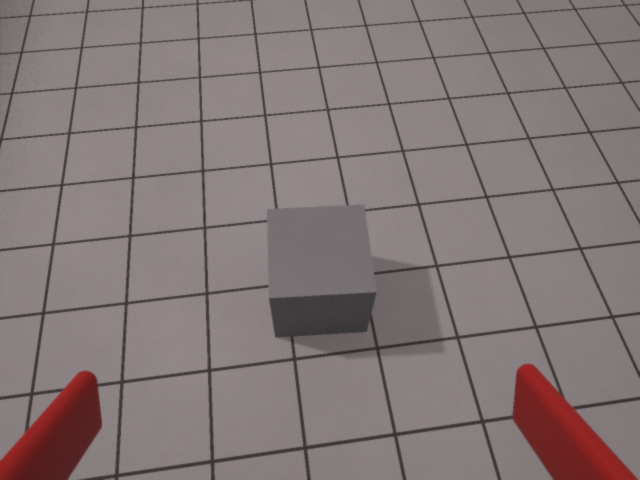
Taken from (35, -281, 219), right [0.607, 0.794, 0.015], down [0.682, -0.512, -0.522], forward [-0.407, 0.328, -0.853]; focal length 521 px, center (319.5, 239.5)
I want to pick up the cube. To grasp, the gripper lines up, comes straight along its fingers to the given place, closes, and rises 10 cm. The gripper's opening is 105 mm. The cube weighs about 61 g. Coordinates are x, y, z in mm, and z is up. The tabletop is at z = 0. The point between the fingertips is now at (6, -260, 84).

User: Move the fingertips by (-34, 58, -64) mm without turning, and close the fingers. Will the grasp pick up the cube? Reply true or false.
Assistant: true

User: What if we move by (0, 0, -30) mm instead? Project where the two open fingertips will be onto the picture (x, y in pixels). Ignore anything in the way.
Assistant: (135, 425) and (480, 418)

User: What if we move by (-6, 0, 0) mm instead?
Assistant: (91, 380) and (494, 373)
